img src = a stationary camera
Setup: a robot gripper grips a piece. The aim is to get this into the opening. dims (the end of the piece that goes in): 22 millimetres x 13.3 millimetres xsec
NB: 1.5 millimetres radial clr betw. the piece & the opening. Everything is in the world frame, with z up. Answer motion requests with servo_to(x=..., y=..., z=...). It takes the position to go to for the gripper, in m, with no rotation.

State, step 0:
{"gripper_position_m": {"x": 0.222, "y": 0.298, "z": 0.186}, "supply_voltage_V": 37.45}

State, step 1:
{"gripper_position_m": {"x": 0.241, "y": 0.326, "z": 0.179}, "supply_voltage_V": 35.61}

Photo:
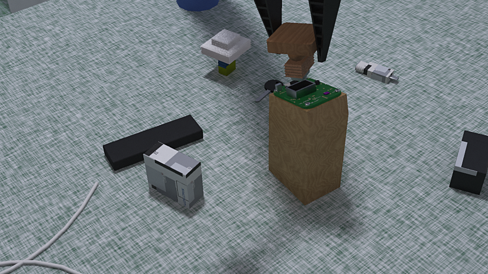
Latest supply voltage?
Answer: 35.61 V
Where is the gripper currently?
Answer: {"x": 0.241, "y": 0.326, "z": 0.179}
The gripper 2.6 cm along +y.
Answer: servo_to(x=0.241, y=0.352, z=0.179)
